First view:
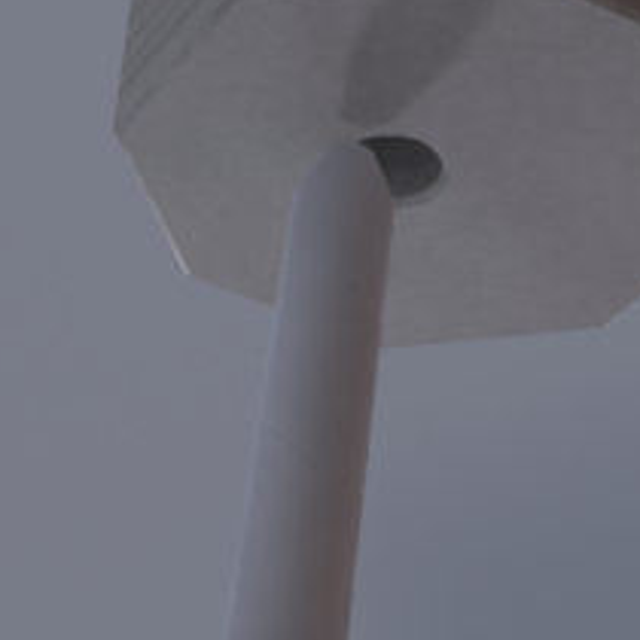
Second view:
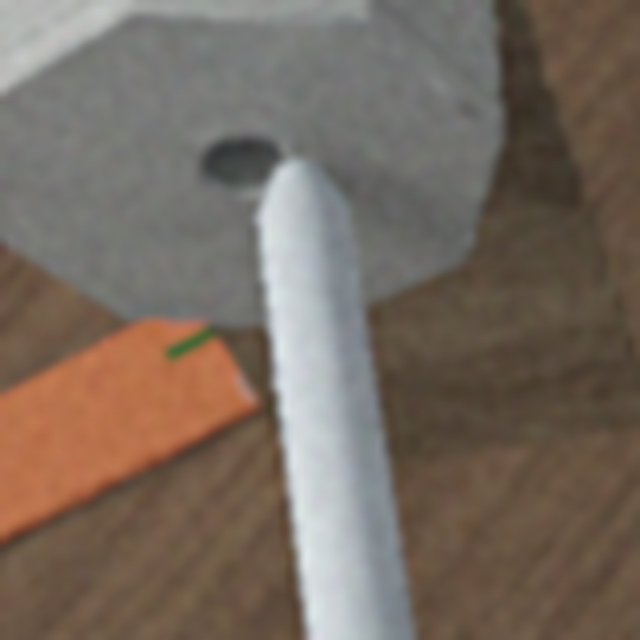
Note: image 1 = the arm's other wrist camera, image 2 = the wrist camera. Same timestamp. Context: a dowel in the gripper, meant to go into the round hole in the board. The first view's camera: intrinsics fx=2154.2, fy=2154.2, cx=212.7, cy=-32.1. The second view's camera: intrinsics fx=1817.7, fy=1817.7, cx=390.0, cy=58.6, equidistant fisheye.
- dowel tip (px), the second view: (298, 175)
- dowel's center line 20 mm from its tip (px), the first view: (316, 410)
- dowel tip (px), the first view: (349, 160)
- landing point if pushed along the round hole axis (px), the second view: (299, 156)
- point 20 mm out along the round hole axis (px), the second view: (237, 394)

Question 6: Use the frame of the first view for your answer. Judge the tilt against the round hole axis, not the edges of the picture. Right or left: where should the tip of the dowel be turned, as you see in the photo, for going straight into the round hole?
left

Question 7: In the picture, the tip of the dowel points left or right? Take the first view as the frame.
right
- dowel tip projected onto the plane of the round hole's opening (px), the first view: (350, 139)

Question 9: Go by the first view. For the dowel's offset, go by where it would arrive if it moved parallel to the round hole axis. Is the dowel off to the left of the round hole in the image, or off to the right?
It's off to the left.

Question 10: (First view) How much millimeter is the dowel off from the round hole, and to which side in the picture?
3 mm to the left
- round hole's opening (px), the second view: (245, 167)

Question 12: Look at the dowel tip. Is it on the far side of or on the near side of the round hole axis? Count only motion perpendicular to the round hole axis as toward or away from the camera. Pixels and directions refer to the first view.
near side

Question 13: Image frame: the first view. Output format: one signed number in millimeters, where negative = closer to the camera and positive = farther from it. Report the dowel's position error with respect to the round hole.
-3

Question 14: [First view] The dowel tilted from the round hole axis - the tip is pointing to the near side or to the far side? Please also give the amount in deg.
far side, 5.5°

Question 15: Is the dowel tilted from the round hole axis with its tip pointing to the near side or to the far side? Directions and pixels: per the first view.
far side
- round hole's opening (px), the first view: (391, 172)
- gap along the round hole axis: 2 mm
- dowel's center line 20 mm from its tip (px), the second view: (329, 400)
